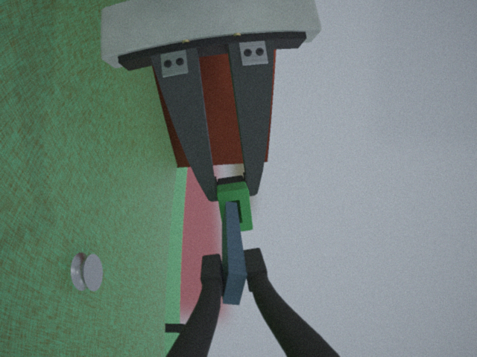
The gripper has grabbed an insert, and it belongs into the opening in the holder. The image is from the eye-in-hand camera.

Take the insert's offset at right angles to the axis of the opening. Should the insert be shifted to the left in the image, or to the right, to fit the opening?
It should be shifted to the right.
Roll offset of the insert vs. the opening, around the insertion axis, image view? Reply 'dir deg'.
cw 17
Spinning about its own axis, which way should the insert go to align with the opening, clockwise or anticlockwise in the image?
It should go anticlockwise.
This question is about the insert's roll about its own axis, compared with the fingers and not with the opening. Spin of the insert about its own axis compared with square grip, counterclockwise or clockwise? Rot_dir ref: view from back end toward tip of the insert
Clockwise
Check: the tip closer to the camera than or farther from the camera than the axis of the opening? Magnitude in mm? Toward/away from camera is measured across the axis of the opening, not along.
0.9 mm closer
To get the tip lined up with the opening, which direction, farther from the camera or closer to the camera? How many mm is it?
0.9 mm farther
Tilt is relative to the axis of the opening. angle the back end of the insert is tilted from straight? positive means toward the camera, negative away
-2°
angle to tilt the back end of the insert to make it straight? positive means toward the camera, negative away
+2°
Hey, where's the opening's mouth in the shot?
[235, 212]
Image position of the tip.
[229, 213]
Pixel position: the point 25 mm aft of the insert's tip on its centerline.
[230, 233]
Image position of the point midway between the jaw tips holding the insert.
[232, 261]
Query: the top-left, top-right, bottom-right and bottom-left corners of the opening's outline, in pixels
[228, 201], [239, 199], [242, 222], [231, 224]
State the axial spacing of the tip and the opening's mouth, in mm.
2.7
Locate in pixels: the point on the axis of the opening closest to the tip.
[236, 214]
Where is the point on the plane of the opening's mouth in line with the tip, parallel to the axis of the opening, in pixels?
[228, 211]
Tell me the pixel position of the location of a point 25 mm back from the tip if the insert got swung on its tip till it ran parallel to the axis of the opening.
[231, 232]
